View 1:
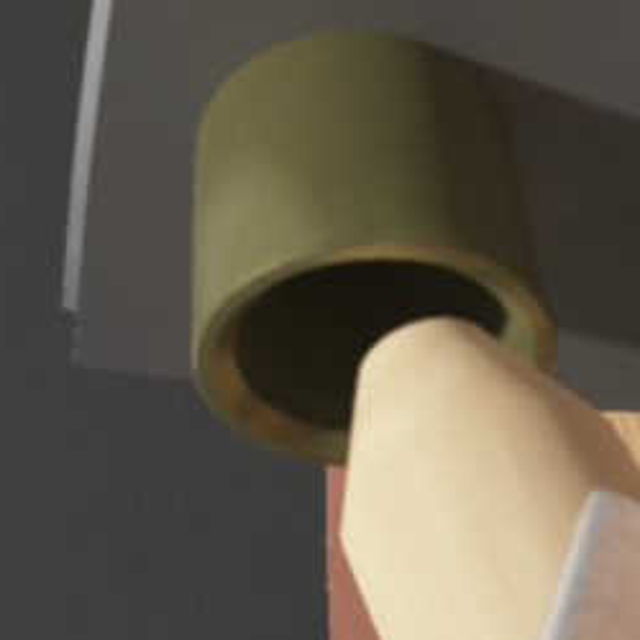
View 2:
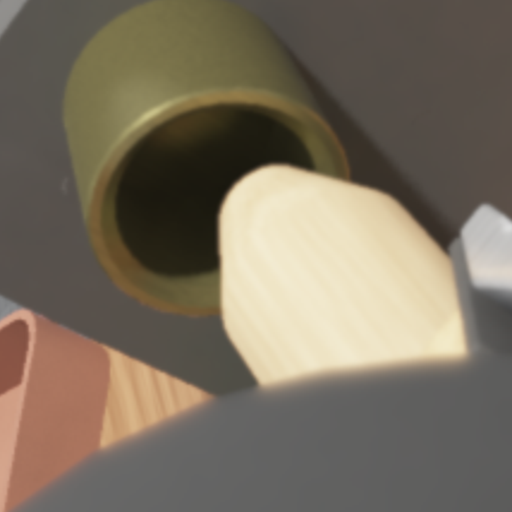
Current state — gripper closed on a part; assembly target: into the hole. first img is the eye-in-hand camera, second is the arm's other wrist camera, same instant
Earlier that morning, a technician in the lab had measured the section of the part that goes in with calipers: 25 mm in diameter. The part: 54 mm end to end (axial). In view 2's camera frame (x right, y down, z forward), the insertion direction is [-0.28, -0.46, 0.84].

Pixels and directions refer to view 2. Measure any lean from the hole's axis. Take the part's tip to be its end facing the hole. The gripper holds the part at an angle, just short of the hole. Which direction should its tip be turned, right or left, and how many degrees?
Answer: Right, 10.0 degrees
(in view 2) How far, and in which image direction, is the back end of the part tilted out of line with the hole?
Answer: 10.0° to the right
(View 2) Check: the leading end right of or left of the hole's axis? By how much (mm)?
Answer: right, 5 mm
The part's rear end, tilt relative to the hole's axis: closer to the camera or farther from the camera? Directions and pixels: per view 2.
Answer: farther
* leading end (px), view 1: x=425, y=366
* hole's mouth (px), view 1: x=376, y=368
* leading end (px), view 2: x=266, y=208
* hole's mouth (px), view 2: x=221, y=209
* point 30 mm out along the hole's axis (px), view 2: x=280, y=362
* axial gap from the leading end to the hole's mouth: 2 mm
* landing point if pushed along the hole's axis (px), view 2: x=261, y=197
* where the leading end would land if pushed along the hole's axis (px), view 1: x=422, y=344
